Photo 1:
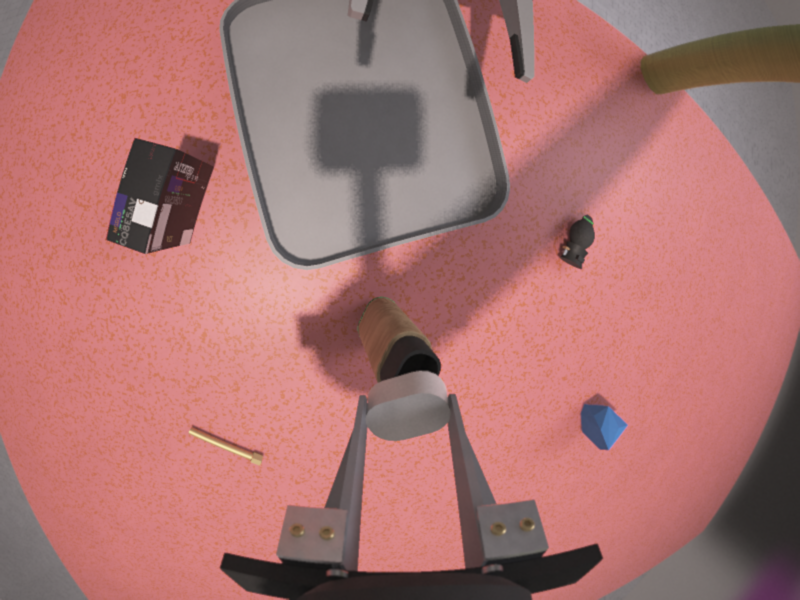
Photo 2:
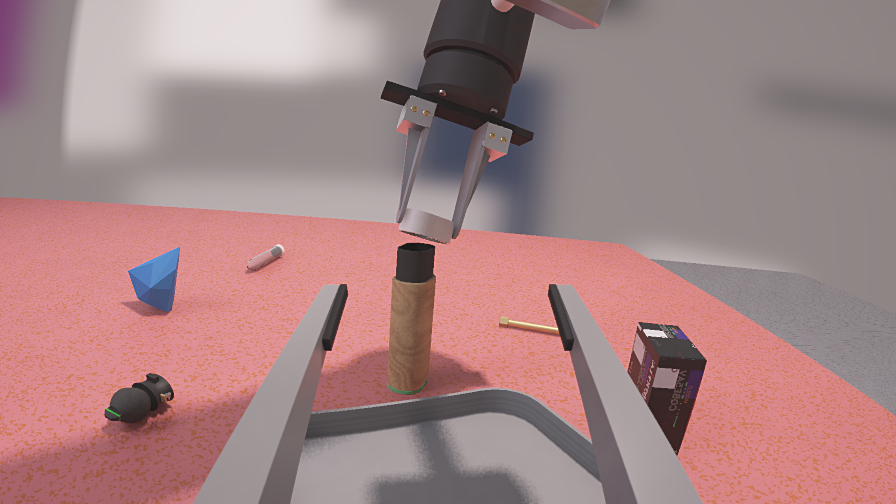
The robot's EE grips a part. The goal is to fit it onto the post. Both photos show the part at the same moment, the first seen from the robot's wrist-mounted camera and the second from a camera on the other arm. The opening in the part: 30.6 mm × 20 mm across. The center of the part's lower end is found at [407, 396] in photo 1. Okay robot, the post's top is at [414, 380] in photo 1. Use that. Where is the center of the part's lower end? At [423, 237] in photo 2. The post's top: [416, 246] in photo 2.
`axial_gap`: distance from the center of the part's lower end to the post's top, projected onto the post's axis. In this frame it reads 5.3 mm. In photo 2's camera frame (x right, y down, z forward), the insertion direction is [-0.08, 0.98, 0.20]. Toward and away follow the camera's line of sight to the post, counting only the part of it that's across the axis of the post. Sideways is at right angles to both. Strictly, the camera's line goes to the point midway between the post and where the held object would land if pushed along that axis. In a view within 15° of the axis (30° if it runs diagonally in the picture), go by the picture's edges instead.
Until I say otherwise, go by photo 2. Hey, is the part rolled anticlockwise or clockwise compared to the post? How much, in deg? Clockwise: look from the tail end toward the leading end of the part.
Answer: 41 deg clockwise

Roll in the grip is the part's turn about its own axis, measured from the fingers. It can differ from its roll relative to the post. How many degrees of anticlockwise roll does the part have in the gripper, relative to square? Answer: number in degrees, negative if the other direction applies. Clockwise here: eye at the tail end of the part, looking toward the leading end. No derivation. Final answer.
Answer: 20

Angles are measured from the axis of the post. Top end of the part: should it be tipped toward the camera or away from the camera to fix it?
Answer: toward

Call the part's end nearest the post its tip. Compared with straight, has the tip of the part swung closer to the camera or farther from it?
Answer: closer

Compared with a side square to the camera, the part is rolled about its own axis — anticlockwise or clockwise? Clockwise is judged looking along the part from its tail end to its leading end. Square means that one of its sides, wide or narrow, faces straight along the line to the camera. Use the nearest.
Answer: anticlockwise

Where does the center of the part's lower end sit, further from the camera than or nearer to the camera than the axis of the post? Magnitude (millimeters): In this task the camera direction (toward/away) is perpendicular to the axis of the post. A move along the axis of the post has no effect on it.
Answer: 5 mm further

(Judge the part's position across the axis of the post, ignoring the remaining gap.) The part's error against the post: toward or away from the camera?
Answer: Away

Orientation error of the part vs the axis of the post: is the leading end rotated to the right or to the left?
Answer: left

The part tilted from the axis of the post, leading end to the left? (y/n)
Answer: yes

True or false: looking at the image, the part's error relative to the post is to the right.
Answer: True

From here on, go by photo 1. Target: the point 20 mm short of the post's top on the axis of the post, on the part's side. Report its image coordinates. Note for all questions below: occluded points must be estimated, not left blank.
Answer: [428, 402]

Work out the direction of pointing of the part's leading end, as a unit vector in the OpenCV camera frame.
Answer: [-0.01, -0.44, 0.90]

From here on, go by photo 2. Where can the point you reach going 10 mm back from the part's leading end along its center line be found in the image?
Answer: [428, 222]

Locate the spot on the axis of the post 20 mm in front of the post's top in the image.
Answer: [419, 214]

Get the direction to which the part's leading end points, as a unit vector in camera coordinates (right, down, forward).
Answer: [-0.25, 0.97, -0.06]

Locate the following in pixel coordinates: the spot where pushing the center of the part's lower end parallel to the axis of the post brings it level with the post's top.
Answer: [423, 245]

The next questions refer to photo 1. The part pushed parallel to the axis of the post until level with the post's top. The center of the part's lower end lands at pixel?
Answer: [404, 390]

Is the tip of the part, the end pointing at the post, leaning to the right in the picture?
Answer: Yes

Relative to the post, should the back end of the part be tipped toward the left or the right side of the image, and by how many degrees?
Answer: Toward the right side, 17 degrees
